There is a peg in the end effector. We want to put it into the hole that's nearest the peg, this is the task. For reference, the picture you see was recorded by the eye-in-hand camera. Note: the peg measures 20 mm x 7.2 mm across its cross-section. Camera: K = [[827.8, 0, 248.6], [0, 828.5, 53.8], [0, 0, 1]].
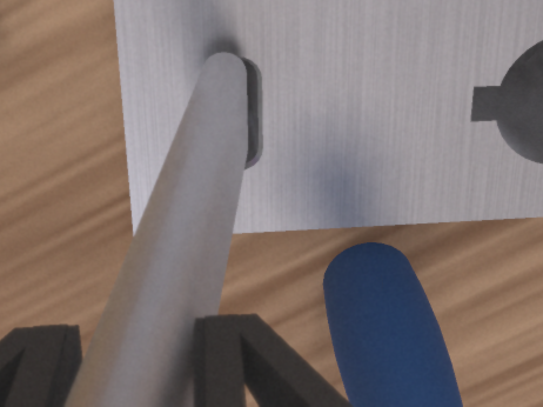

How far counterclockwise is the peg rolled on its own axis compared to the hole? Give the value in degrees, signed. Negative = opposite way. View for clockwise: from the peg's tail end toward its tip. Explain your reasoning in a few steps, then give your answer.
Across its tip, its midline runs from [203, 110] to [247, 111]
Matched to the hole, that would run from [203, 110] to [247, 111]
So it's rolled about 0°
So: 0
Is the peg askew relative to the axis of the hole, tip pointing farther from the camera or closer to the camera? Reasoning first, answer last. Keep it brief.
Tip at [225, 110]
50 mm back along its center line: [178, 280]
If it were straight, that would be at [244, 316]
The difference has a component of 38.7 px closer to the camera
At about 7.64 px/mm, that's 38.7 / 7.64 = 5.1 mm
Its tail end leans asin(5.1 / 50) = 6° that way, so its tip points farther from the camera
So: Farther
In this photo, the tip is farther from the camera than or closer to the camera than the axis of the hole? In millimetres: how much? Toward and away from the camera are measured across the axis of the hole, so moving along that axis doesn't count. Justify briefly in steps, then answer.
Tip at [225, 110], hole at [236, 115]
Gap along the axis ≈ 4.3 mm
Pushed straight in, it lands at [224, 99]
Its miss has a component of 16.9 px closer to the camera
Scale that way ≈ 5.34 px/mm
Offset = 16.9 / 5.34 = 3.2 mm
So: Closer, 3.2 mm
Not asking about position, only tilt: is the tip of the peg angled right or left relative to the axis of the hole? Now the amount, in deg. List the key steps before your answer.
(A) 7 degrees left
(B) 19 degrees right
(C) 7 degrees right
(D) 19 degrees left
Tip at [225, 110]
50 mm back along its center line: [178, 280]
If it were straight, that would be at [244, 316]
The difference has a component of 61.4 px left
At about 9.41 px/mm, that's 61.4 / 9.41 = 6.5 mm
Its tail end leans asin(6.5 / 50) = 7° that way, so its tip points right
So: C
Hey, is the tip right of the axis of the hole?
No
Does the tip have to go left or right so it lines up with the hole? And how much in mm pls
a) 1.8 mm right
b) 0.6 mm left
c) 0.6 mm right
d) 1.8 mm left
a
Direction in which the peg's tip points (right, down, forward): [0.07, -0.29, 0.95]
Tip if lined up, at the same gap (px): [237, 126]
